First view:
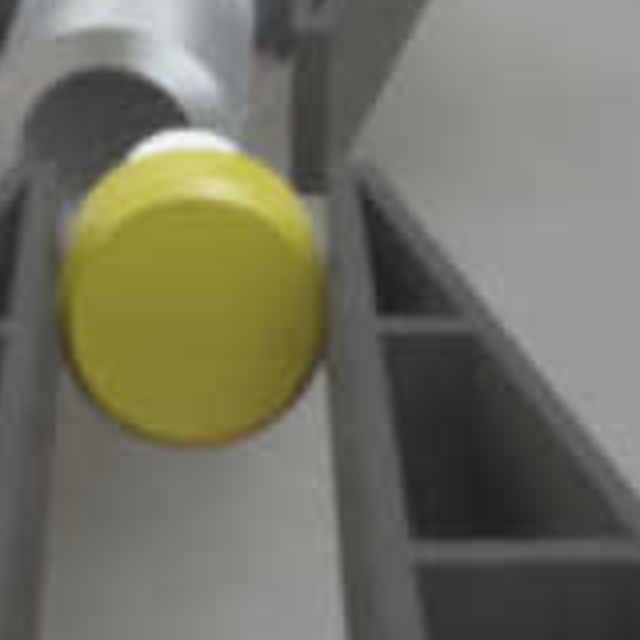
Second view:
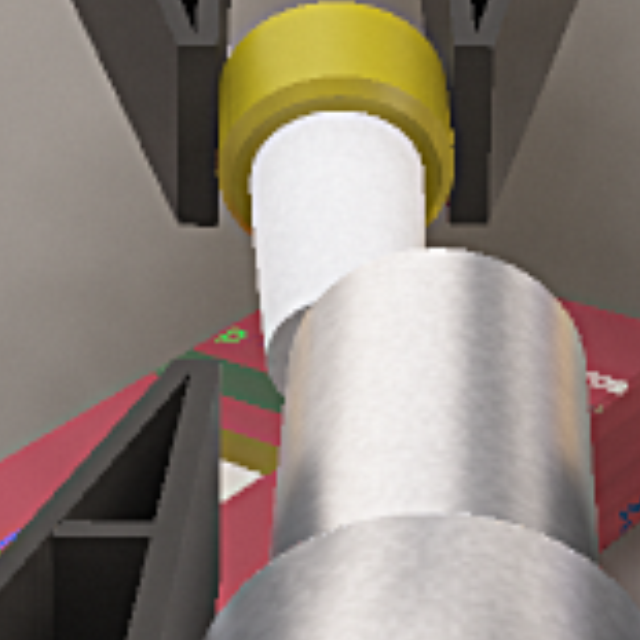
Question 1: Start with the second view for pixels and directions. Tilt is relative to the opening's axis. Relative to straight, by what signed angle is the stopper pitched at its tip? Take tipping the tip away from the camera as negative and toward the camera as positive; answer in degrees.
-9°
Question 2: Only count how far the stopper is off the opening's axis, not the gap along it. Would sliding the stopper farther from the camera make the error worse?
Yes
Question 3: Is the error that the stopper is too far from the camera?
Yes
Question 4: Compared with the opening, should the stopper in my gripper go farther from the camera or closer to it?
It should go closer to the camera.
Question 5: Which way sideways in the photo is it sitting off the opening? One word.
left
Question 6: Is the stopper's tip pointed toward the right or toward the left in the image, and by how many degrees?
Toward the right, 4°
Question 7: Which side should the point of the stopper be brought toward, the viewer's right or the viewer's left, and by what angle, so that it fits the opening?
The viewer's left, 4°
